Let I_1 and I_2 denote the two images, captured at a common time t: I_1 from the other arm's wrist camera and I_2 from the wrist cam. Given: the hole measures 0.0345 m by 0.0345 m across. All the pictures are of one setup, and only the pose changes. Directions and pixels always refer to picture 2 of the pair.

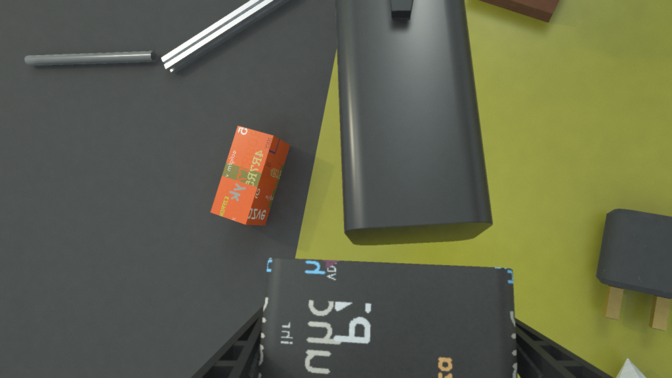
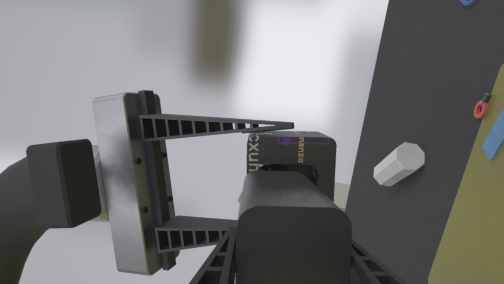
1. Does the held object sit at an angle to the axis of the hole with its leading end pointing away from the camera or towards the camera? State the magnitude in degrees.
Away, 5°
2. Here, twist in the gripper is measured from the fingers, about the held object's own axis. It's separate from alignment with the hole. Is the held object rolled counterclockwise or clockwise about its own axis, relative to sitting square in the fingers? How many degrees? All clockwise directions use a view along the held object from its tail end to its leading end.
0°
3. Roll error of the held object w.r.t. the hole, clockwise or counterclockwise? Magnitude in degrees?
Clockwise, 1°
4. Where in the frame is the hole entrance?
[286, 194]

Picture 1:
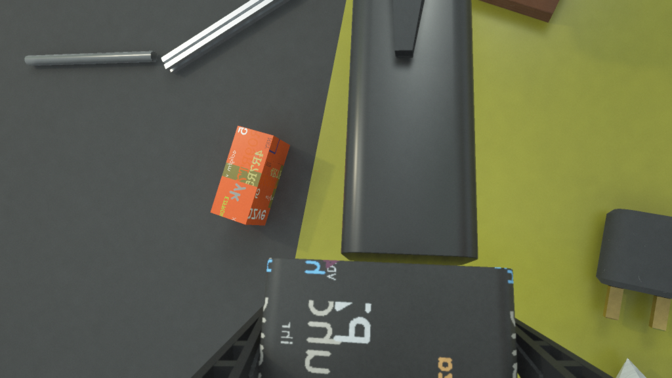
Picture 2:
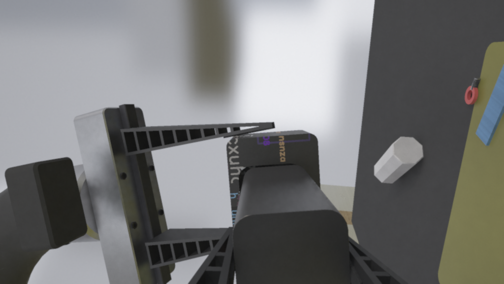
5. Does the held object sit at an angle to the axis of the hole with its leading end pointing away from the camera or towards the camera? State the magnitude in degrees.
0°
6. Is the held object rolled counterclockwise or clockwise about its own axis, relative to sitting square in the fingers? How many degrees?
Counterclockwise, 6°
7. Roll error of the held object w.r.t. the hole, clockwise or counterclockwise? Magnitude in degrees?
0°
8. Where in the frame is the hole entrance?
[271, 196]

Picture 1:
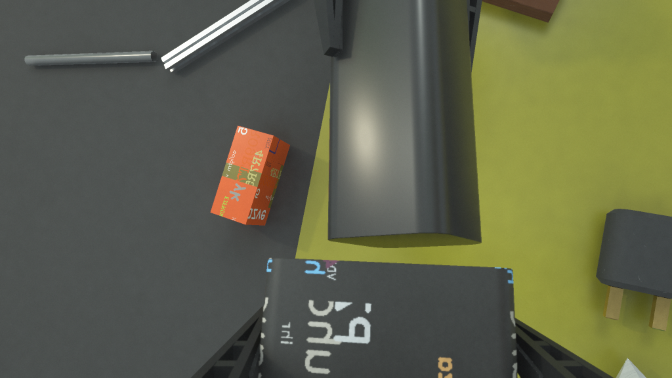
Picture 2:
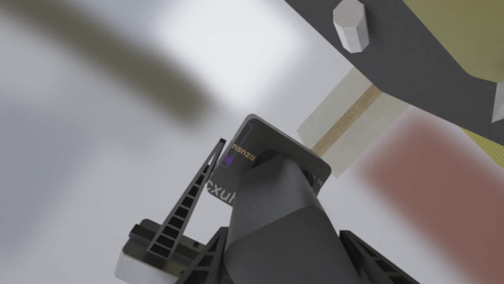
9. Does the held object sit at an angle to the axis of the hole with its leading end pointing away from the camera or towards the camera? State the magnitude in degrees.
Away, 1°
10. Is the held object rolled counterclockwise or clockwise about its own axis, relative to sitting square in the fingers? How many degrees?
Counterclockwise, 29°
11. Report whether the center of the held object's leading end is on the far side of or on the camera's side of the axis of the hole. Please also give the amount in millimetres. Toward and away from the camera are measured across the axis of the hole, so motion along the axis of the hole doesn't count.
0 mm
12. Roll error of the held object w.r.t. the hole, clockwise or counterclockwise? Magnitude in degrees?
Clockwise, 29°
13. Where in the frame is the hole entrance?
[275, 187]

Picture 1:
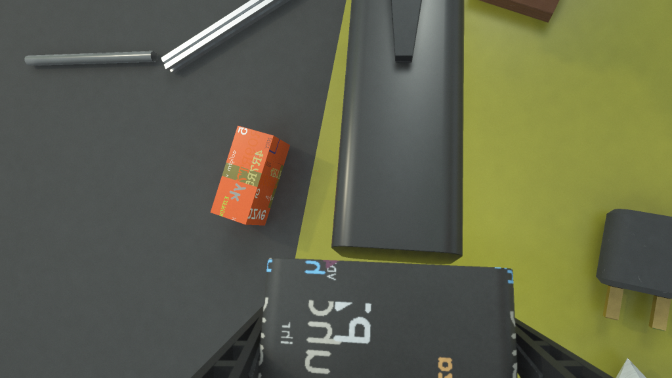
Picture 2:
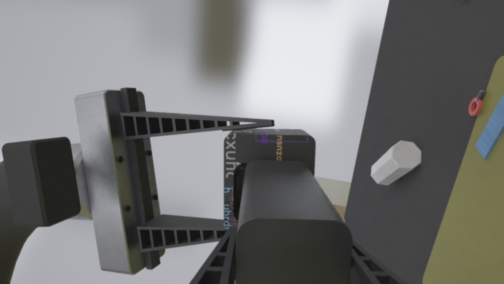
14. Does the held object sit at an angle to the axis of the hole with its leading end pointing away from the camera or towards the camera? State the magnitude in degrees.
Towards, 2°
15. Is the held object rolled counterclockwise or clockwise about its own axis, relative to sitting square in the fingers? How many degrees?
0°
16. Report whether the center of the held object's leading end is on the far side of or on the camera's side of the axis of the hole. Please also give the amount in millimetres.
Camera's side, 2 mm
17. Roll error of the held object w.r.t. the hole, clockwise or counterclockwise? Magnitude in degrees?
Clockwise, 1°
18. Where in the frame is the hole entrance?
[265, 194]

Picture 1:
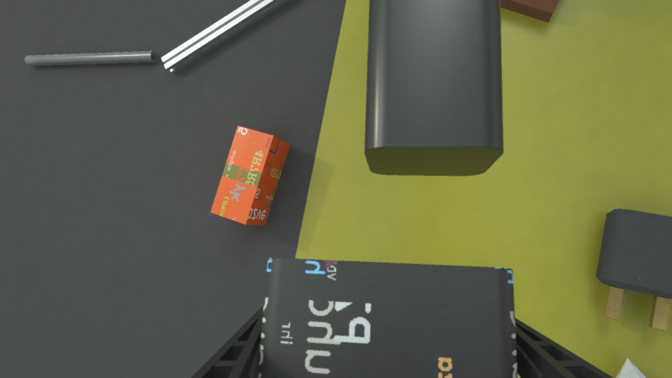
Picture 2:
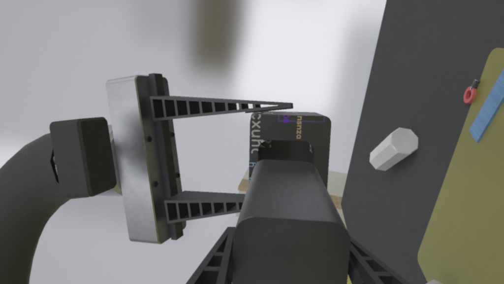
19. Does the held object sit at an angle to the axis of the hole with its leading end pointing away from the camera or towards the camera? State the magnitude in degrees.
Away, 1°
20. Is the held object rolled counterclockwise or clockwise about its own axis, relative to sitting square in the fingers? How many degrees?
Clockwise, 1°
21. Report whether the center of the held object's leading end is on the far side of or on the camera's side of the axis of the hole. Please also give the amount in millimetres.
Far side, 4 mm
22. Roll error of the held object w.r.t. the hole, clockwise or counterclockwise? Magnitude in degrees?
Clockwise, 1°
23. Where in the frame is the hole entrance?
[285, 168]
